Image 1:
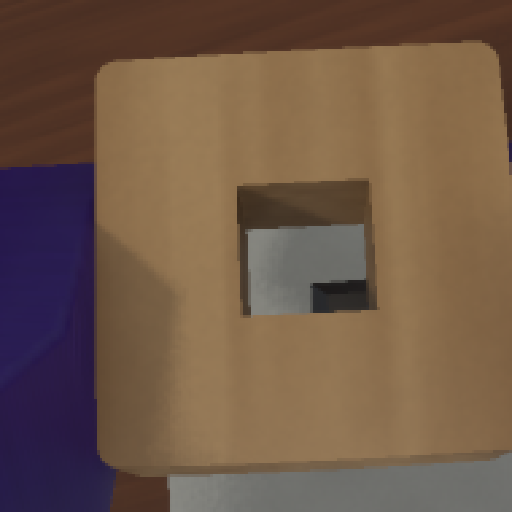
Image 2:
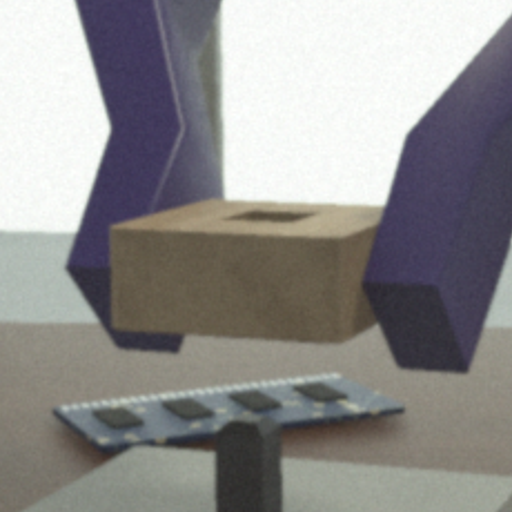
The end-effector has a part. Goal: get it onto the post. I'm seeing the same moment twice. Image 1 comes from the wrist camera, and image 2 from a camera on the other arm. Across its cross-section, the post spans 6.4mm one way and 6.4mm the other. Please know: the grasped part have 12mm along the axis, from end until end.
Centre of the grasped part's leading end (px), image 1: (308, 284)
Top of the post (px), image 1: (348, 312)
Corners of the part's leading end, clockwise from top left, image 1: (122, 119), (476, 100), (507, 459), (126, 477)
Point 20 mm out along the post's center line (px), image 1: (354, 261)
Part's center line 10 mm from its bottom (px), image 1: (306, 254)
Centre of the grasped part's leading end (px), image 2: (272, 314)
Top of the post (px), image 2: (247, 417)
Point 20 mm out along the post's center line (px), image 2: (245, 258)
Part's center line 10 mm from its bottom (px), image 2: (271, 234)
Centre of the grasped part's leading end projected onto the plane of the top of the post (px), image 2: (274, 419)
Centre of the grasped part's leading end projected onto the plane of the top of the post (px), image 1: (309, 314)

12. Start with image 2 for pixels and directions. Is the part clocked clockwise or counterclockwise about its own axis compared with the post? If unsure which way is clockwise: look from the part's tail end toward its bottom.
Clockwise

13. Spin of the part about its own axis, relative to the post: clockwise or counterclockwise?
Clockwise

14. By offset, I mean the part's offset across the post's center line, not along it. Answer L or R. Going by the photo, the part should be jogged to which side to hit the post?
L

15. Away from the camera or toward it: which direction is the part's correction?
Away from the camera.

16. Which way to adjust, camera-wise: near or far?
Far.

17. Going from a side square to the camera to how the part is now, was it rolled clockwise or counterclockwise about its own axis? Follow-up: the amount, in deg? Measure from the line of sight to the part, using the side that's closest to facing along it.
Clockwise, 23 degrees
